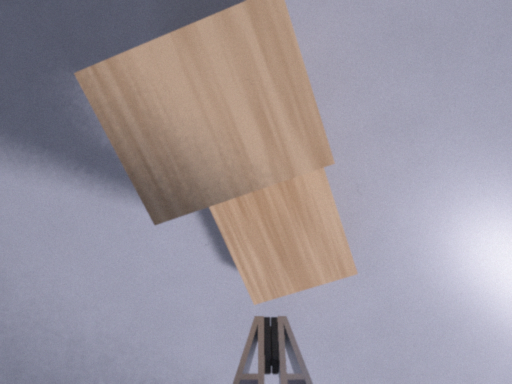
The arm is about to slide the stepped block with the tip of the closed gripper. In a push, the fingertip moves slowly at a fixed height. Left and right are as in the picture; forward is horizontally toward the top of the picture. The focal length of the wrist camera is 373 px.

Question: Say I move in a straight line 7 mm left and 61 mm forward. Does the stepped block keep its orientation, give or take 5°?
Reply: Yes
